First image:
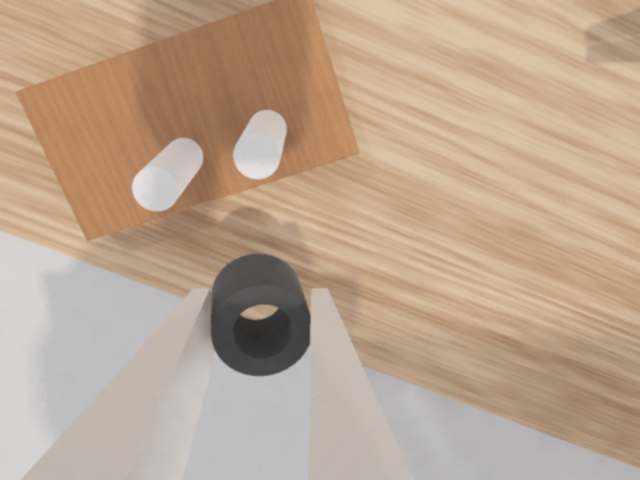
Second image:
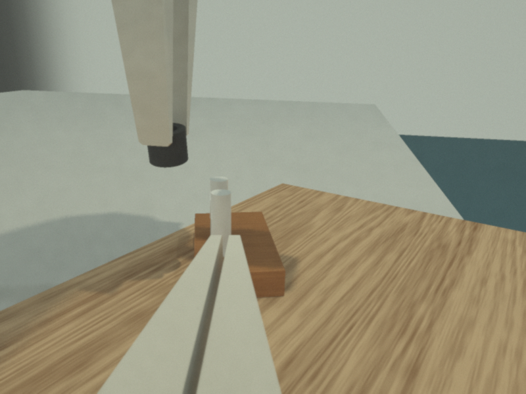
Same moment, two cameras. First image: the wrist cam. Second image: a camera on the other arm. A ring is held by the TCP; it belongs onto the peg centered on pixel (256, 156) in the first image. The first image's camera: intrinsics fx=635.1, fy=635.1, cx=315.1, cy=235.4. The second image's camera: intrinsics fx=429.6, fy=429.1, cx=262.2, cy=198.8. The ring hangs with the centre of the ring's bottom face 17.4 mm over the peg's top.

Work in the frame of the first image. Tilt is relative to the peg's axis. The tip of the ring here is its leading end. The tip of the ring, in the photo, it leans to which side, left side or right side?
left
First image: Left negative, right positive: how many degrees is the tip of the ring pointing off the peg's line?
-8°
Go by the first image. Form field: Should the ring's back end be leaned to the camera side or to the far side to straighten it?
The back end should be leaned 3° to the far side.
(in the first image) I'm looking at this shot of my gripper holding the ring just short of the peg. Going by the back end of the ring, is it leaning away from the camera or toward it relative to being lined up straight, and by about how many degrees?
Toward the camera, 3°
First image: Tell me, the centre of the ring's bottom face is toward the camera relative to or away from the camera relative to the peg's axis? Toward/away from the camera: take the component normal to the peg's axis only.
Away
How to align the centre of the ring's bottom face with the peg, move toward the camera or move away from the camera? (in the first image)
Toward
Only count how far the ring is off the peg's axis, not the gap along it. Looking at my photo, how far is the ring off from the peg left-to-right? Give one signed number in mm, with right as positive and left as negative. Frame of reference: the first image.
+9.1 mm
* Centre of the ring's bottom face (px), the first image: (256, 295)
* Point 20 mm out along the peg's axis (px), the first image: (248, 175)
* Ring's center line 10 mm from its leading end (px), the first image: (259, 313)
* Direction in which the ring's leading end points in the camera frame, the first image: [-0.15, -0.33, 0.93]
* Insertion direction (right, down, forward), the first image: [0.00, -0.34, 0.94]
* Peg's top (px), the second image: (220, 192)
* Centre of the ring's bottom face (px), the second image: (169, 160)
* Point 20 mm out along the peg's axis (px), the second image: (220, 158)
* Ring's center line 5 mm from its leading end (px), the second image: (168, 152)
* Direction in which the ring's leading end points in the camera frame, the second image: [0.00, 0.89, 0.46]
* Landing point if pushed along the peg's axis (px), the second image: (170, 188)
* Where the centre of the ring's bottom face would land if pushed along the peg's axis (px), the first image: (262, 268)
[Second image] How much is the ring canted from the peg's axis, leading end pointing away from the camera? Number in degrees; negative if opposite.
8
